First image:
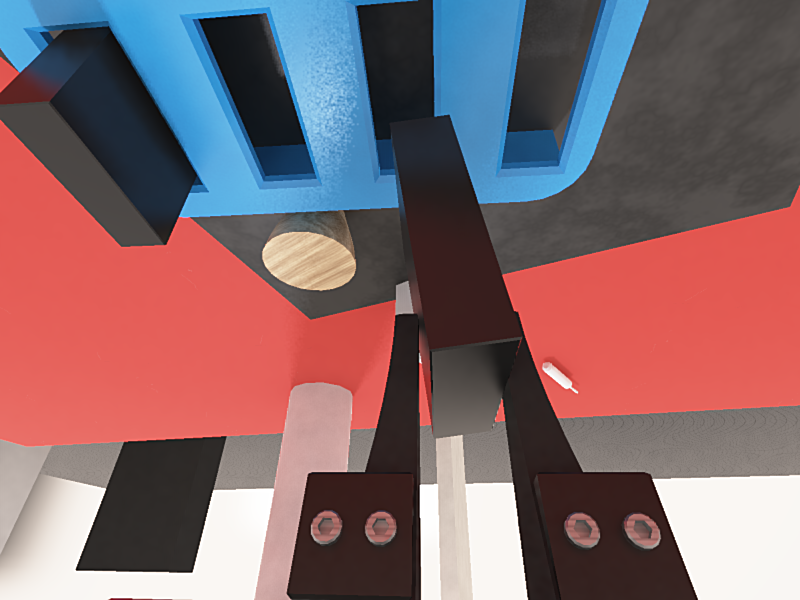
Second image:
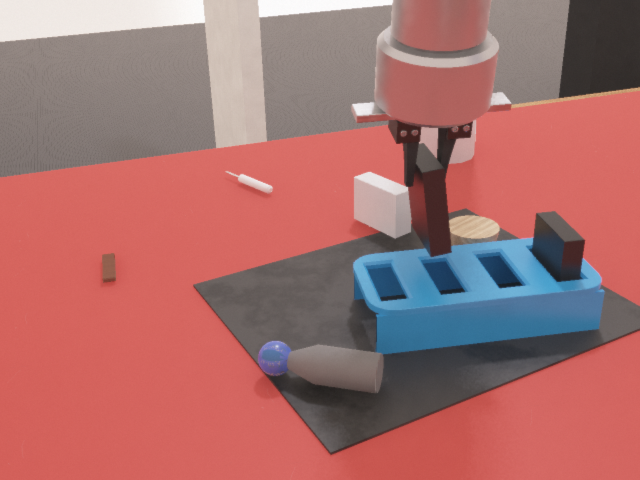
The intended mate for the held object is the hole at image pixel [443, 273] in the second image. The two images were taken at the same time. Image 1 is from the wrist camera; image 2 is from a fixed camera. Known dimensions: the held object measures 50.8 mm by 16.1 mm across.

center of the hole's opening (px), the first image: [401, 106]
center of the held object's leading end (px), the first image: [422, 192]
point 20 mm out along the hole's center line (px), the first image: [400, 146]
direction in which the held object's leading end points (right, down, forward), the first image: [-0.11, -0.81, 0.57]
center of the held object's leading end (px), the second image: [431, 239]
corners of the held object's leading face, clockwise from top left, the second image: [412, 227], [431, 222], [451, 253], [430, 257]
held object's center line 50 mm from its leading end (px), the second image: [425, 180]
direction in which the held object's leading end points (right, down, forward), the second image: [0.16, 0.87, 0.47]
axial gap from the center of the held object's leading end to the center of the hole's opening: 21 mm
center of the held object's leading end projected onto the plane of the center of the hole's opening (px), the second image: [430, 264]
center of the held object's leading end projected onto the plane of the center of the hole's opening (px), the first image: [421, 150]
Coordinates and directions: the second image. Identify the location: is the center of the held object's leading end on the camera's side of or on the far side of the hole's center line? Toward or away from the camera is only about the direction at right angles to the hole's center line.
far side
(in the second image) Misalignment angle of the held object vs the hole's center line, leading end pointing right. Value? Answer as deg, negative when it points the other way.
7
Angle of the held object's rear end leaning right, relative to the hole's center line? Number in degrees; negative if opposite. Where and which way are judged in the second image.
-7
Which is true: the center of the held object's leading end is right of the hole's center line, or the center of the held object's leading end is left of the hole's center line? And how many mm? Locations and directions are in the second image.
left, 11 mm
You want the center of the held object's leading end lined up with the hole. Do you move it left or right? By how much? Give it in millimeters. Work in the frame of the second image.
right, 11 mm
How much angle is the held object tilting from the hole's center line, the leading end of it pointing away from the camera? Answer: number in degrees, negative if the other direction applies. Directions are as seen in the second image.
3
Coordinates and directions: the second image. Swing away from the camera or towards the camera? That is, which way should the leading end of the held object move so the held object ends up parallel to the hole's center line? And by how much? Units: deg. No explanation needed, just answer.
towards, 3°
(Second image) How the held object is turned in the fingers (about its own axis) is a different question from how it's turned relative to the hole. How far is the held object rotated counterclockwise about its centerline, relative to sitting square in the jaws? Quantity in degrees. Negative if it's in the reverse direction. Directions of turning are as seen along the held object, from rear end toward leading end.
0
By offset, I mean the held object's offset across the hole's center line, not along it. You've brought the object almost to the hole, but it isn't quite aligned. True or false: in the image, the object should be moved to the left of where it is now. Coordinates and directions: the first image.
True
